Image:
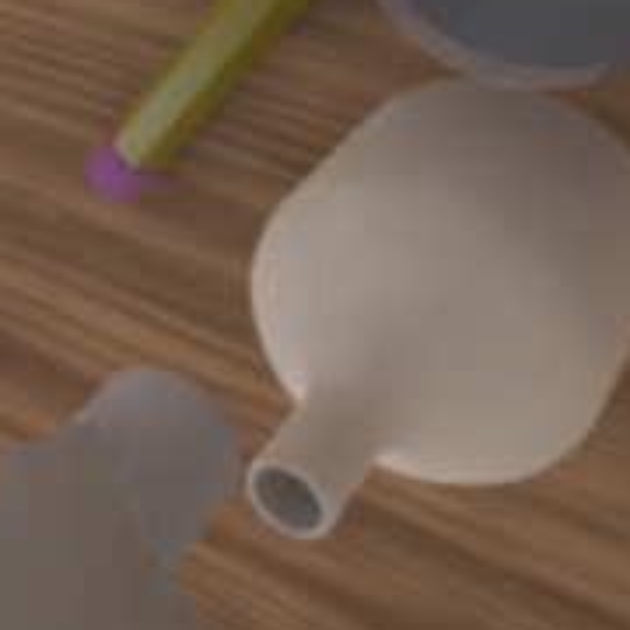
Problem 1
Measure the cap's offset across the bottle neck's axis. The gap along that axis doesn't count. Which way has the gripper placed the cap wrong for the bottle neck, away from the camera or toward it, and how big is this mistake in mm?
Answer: Toward the camera, 13.0 mm.

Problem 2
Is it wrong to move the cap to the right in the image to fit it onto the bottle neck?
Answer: No

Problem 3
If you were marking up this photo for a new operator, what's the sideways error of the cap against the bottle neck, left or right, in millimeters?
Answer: Left, 13.0 mm
